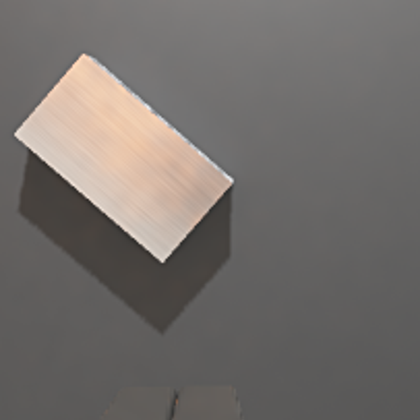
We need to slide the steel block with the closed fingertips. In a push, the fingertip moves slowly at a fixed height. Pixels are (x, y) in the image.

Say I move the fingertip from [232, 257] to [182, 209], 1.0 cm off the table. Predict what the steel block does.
It slides along with almost no turn.
